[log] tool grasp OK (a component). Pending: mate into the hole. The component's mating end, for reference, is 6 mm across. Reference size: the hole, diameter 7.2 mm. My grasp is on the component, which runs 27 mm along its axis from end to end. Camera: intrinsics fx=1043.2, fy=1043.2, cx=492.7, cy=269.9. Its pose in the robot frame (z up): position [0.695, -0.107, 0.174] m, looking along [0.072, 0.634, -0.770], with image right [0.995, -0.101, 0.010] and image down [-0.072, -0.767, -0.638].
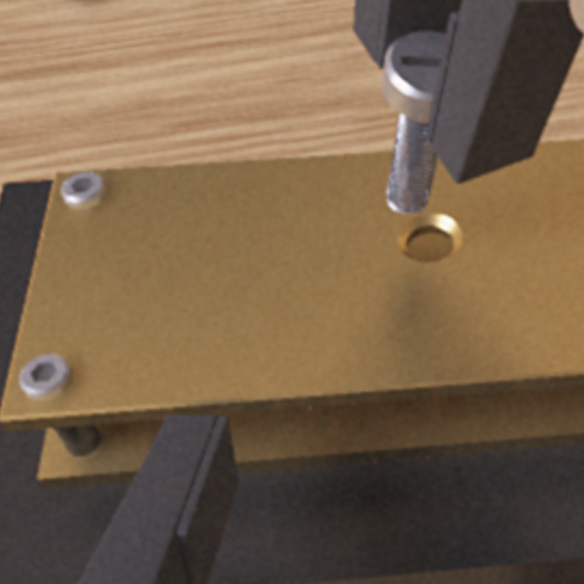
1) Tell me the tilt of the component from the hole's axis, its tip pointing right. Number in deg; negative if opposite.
-9
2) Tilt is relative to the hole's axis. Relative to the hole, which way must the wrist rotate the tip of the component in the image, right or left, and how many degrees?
Right, 9 degrees
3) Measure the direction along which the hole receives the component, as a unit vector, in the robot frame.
[0.00, 0.00, -1.00]
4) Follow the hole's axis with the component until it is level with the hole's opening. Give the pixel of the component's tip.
(411, 246)
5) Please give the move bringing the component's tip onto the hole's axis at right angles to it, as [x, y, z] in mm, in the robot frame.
[2.8, 1.4, 0.0]
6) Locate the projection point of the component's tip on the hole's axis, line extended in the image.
(427, 189)
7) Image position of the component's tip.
(407, 198)
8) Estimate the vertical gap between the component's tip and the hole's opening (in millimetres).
10 mm
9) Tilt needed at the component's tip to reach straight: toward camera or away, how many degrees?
Toward, 7°
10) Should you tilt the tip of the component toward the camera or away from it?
toward
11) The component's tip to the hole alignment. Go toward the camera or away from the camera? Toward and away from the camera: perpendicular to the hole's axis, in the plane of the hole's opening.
away
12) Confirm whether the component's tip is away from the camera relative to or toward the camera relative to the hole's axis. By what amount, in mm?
toward, 1 mm
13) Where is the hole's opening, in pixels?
(429, 238)
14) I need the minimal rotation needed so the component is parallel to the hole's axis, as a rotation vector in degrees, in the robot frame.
[-7, -9, 0]
